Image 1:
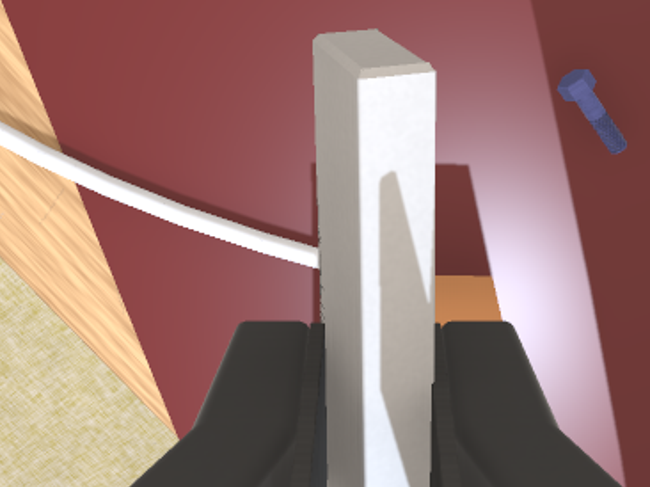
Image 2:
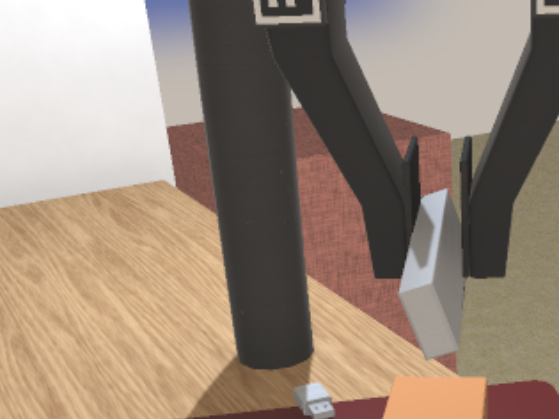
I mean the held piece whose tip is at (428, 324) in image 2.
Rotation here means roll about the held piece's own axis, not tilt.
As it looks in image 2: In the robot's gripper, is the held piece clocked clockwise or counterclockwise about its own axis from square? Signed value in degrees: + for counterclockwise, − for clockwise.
18
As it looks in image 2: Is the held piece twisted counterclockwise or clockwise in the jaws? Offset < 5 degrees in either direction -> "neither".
counterclockwise
